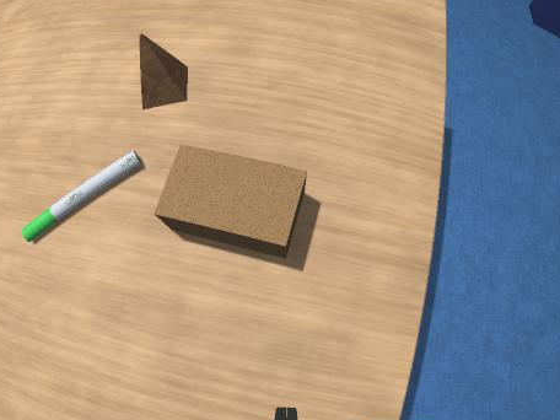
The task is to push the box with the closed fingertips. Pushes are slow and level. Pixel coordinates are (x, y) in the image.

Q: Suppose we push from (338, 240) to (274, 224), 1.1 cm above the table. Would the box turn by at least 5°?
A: No
